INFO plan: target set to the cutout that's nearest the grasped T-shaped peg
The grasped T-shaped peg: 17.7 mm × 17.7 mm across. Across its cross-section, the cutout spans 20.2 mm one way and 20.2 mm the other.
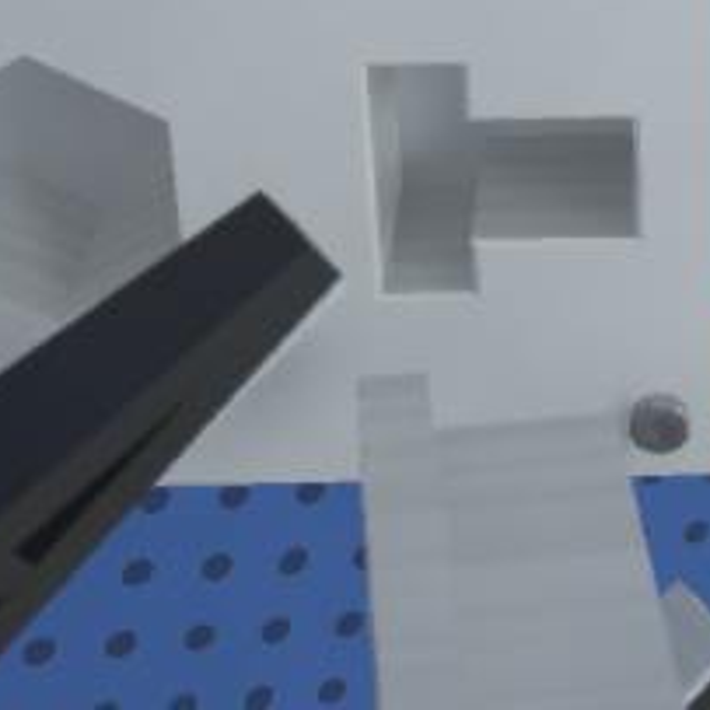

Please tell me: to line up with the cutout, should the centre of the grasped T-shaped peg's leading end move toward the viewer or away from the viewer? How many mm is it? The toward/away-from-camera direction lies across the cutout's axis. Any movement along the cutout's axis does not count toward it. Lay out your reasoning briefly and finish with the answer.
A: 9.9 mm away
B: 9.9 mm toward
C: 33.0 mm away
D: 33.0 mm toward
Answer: Tip at (489, 470), cutout at (504, 183)
Gap along the axis ≈ 22.7 mm
Pushed straight in, it lands at (506, 292)
Its miss has a component of 108.3 px away from the viewer
Scale that way ≈ 10.99 px/mm
Offset = 108.3 / 10.99 = 9.9 mm
Final answer: B
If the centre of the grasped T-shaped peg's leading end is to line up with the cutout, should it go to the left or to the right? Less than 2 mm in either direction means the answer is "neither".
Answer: neither
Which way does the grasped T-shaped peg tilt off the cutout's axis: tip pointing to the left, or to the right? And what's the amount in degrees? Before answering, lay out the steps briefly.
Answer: Tip at (489, 470)
20 mm back along its center line: (519, 671)
If it were straight, that would be at (469, 671)
The difference has a component of 49.6 px to the right
At about 16.06 px/mm, that's 49.6 / 16.06 = 3.1 mm
Its back end leans asin(3.1 / 20) = 9° that way, so its tip points to the left
Final answer: 9° left
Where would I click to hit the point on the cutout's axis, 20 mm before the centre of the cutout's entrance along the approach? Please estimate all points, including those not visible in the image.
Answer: (488, 329)
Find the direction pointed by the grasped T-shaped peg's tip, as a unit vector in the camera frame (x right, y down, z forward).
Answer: [-0.18, -0.39, 0.90]
